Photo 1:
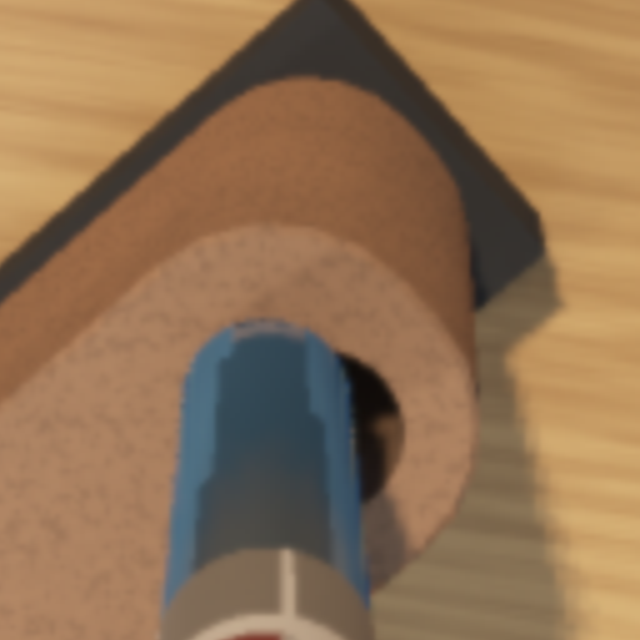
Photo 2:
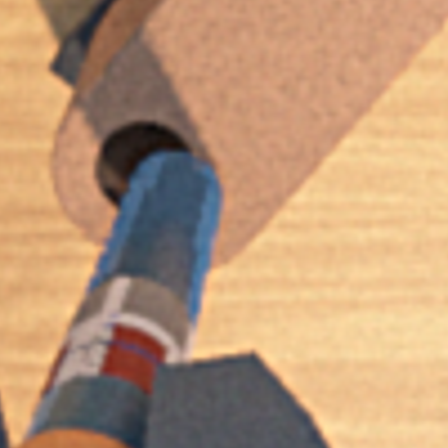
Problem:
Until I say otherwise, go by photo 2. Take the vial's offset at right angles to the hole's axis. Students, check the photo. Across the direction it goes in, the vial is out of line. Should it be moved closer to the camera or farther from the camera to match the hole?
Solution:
Closer
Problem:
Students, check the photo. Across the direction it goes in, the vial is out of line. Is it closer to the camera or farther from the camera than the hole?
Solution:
Farther
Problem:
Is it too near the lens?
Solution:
No
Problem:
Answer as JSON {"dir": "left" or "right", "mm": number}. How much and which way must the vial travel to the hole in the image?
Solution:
{"dir": "left", "mm": 4.1}
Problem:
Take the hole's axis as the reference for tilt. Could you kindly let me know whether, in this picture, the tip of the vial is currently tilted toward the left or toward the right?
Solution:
The tip is tilted toward the right.
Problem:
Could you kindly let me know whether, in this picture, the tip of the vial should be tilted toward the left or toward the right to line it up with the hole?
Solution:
The tip should be tilted toward the left.
